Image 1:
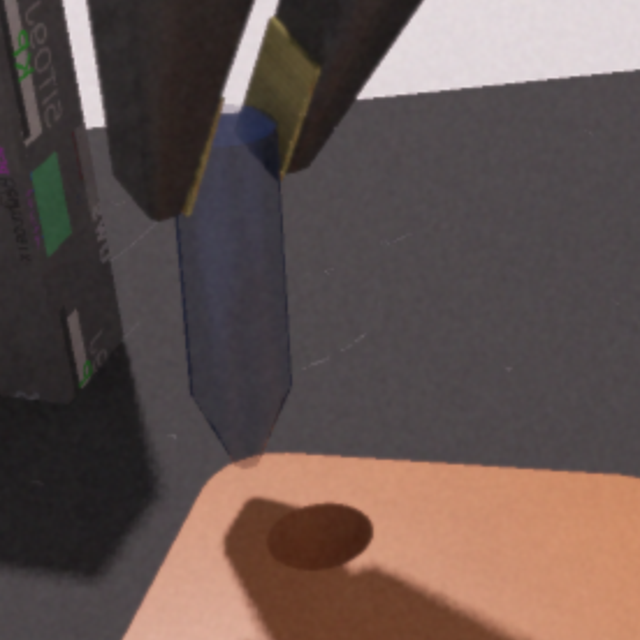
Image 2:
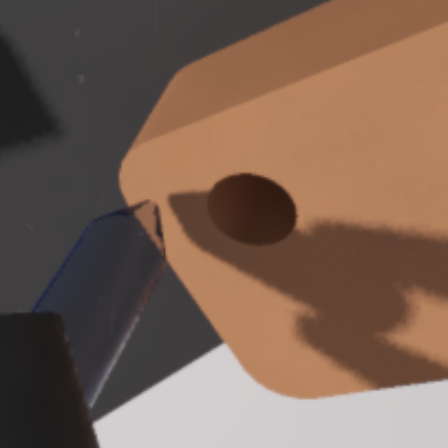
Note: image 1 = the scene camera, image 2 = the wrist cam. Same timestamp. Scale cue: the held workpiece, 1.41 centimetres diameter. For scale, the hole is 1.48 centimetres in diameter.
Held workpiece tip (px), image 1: (246,461)
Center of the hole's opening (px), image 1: (320,535)
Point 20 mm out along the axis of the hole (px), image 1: (305,418)
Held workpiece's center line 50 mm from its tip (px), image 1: (223,141)
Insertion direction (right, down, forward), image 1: [0.03, 0.87, 0.50]
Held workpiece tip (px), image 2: (149,208)
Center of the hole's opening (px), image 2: (251,210)
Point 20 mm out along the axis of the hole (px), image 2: (217,290)
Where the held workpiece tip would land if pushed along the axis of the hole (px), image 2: (159,190)
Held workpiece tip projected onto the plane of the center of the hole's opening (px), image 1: (250,490)
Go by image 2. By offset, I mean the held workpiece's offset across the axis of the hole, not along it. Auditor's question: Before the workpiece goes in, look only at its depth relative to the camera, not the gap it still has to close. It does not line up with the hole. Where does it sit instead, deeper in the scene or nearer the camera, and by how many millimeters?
Deeper in the scene, 4.3 mm
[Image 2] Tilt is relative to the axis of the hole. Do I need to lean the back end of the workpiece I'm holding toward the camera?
No.
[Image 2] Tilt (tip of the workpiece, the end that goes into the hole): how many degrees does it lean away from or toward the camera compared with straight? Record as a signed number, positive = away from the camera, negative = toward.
4°
